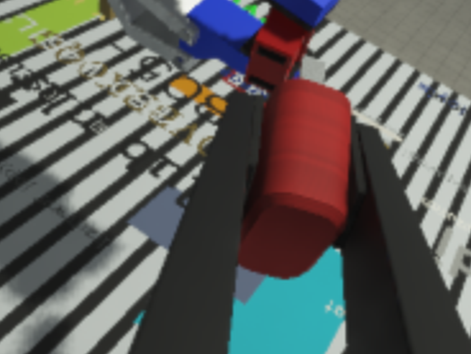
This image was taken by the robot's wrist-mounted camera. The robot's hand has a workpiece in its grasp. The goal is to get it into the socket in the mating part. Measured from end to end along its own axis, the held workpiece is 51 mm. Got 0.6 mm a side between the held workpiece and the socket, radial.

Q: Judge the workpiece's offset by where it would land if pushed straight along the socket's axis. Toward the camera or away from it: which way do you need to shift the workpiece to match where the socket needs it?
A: Away
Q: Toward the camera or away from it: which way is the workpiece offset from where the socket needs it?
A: Toward
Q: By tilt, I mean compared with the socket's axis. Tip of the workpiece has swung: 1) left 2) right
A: 1
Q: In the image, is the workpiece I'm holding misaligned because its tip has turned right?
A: No
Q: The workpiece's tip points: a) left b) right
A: a
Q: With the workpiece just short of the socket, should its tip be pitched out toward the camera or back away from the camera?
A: Out toward the camera
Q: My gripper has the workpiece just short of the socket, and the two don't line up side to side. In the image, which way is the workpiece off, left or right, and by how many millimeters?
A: Right, 9.7 mm
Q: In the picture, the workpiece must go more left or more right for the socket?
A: More left
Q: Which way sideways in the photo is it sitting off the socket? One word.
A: right
